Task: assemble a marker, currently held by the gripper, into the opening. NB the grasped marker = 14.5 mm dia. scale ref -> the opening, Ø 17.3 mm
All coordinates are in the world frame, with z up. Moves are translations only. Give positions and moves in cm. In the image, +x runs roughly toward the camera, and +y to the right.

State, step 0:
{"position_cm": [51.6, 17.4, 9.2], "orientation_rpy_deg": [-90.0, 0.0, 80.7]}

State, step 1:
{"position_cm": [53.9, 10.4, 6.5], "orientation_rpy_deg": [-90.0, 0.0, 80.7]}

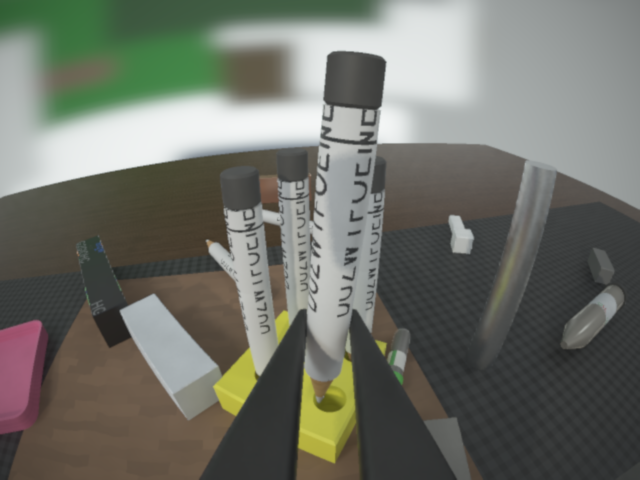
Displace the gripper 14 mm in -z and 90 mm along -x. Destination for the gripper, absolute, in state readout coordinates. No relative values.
[44.9, 10.4, 5.1]

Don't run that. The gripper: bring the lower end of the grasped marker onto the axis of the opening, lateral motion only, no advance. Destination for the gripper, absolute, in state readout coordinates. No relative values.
[52.7, 11.1, 6.5]
